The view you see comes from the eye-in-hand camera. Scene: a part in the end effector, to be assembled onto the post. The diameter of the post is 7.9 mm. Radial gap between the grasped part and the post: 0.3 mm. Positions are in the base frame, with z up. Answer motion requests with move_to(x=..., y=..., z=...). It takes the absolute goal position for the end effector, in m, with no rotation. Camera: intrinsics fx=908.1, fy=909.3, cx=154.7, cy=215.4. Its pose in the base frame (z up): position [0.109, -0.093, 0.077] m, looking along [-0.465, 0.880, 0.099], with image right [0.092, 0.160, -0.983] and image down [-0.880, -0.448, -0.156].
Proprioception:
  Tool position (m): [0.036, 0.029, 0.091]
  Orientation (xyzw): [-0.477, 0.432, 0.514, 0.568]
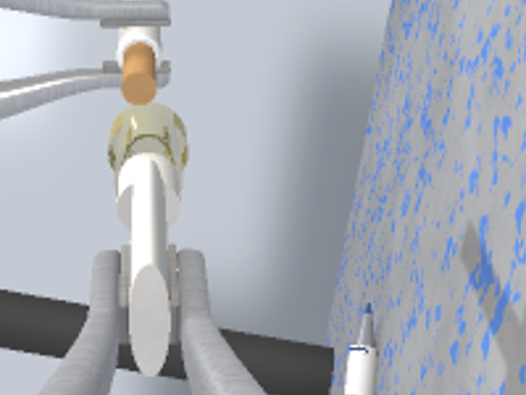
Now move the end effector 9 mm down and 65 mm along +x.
move_to(x=0.101, y=0.029, z=0.082)
